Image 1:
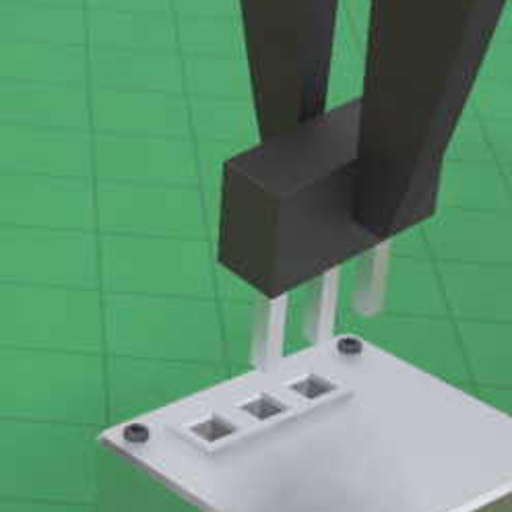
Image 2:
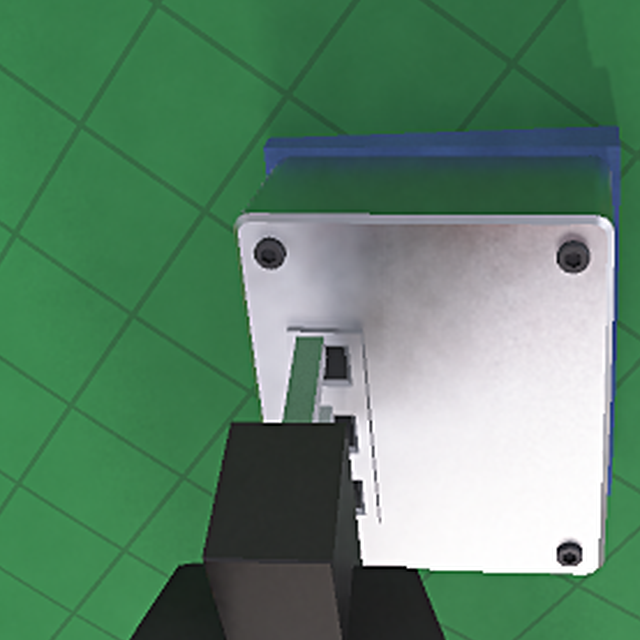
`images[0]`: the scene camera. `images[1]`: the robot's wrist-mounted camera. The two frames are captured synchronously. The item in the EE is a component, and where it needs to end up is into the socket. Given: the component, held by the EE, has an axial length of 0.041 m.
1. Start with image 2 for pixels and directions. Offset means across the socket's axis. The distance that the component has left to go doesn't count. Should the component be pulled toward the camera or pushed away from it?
pushed
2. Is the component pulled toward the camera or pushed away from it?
pulled
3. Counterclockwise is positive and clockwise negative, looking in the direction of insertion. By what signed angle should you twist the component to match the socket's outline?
+2°
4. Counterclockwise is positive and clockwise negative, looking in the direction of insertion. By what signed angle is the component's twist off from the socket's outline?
-2°
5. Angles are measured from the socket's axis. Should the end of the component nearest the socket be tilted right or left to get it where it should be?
right
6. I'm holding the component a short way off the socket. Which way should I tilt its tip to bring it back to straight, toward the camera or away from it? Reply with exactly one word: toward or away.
away
